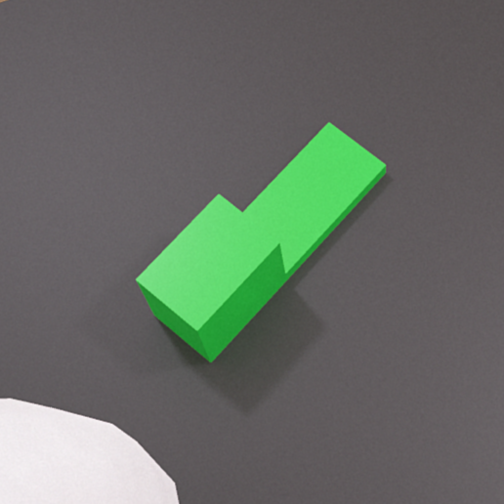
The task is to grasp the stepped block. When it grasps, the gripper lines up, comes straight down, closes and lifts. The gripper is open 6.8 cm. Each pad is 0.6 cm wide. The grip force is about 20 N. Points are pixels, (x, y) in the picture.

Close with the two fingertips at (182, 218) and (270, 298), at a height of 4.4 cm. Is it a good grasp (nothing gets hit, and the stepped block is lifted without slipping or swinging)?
Yes
